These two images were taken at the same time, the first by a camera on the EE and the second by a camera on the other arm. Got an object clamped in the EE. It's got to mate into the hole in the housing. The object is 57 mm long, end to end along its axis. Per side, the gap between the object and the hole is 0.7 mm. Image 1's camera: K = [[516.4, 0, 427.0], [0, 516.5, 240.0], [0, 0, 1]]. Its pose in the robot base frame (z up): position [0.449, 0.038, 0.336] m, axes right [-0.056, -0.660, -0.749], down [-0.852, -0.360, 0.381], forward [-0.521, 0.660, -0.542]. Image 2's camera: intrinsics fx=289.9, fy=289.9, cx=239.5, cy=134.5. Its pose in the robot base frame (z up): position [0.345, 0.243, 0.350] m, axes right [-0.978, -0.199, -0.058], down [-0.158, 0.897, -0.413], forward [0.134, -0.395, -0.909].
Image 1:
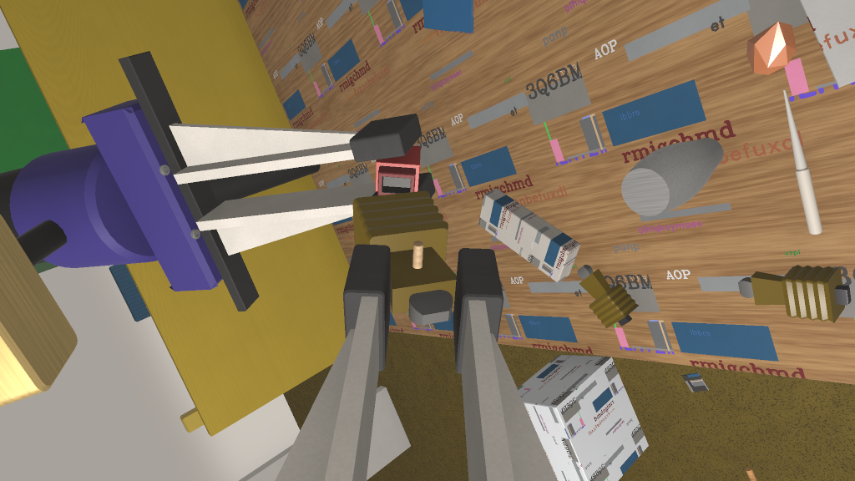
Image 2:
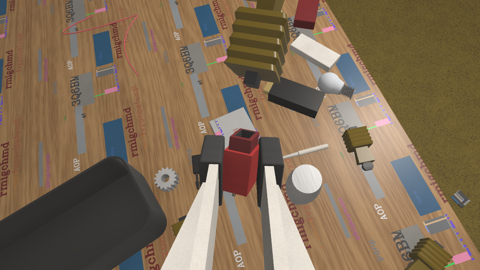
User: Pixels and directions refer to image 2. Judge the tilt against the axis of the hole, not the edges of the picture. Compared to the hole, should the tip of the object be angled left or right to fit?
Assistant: Right.

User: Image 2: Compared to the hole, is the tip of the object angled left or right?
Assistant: Left.

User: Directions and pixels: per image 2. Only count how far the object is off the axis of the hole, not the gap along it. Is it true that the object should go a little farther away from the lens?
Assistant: Yes

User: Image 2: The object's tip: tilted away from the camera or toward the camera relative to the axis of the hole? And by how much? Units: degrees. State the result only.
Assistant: 16° toward

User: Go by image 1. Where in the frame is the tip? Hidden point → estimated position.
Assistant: (388, 213)

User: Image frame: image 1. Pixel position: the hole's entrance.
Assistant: (396, 185)

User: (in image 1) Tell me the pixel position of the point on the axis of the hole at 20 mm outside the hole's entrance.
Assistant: (393, 209)

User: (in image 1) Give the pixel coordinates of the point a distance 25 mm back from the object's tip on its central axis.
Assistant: (405, 252)

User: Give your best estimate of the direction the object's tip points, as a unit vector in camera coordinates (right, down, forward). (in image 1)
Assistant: [-0.29, -0.54, 0.79]

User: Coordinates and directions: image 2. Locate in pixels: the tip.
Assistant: (251, 86)

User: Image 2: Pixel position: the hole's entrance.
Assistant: (245, 133)

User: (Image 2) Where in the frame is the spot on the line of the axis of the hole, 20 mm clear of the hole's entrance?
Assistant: (250, 91)

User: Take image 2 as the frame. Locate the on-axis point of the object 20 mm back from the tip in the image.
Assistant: (261, 41)

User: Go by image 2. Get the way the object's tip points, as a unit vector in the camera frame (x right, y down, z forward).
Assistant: [-0.22, 0.97, 0.03]

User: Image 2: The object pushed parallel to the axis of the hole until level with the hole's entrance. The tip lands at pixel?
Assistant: (245, 134)

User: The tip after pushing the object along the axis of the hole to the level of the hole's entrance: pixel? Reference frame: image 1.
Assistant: (392, 186)

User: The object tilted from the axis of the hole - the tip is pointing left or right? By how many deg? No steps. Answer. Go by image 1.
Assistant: 17° left

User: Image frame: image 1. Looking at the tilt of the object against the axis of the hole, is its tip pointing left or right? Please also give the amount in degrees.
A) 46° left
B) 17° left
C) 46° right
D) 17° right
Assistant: B

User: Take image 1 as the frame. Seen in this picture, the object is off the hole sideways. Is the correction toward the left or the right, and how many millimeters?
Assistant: Toward the right, 1.6 mm
